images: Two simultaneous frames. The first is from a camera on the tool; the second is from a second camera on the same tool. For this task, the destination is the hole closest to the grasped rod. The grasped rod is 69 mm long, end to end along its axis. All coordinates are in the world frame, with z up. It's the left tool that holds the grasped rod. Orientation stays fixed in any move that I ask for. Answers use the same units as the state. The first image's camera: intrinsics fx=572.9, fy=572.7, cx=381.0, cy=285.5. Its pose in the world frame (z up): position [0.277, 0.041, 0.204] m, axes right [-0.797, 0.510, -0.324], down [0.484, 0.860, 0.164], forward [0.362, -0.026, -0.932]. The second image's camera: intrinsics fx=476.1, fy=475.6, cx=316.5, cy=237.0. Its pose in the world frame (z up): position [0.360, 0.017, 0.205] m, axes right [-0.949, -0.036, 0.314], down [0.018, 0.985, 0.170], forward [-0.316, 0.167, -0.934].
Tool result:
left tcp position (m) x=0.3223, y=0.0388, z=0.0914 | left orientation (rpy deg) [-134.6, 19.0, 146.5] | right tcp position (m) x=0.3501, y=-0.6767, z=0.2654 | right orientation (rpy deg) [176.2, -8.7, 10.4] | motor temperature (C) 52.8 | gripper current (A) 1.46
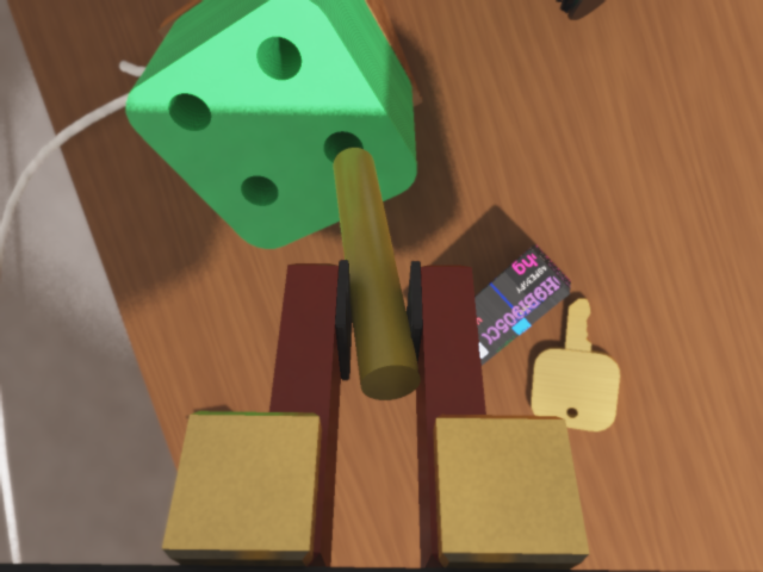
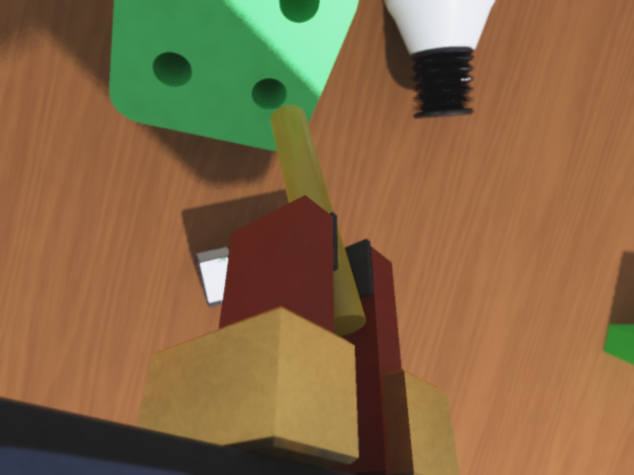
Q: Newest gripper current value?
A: 1.46 A

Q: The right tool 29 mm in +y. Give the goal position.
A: x=0.3501, y=-0.6477, z=0.2654

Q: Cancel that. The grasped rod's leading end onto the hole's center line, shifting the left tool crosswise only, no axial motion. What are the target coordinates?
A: x=0.3272, y=0.0389, z=0.0907
